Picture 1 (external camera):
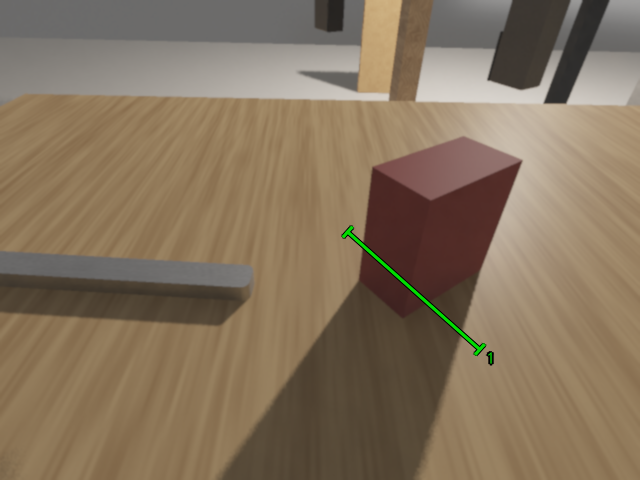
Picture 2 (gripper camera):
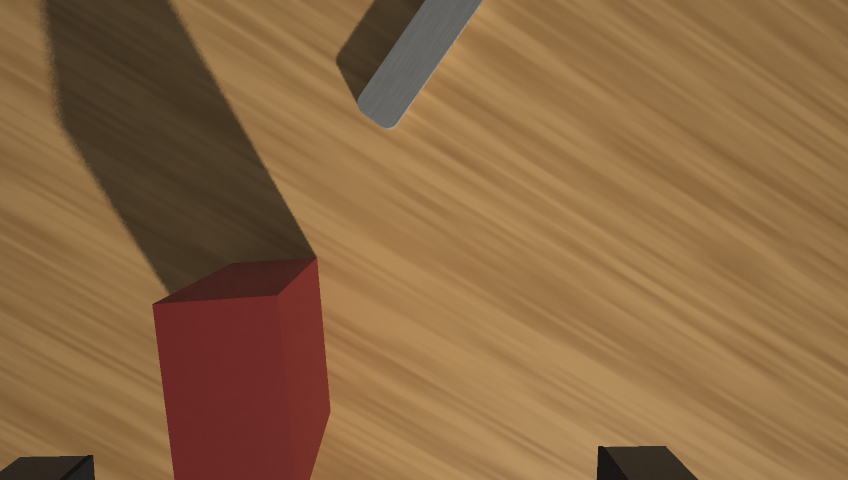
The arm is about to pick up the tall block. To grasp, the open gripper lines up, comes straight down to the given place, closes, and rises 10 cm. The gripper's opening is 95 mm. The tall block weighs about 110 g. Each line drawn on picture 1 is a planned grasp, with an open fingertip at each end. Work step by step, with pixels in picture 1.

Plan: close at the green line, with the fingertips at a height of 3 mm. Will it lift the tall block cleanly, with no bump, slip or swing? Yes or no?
Open fingertips: (347, 232) and (479, 349)
Way in: clear.
The fingers overlap it by 61 mm from their tips.
Width at the pads: 31 mm
Once gripped, the pads press on it head-on.
Weight: about 110 g
Center of mass: (433, 225), 14 mm horizontally from the middle of where it's gripped
The pads can hold that.
Answer: Yes
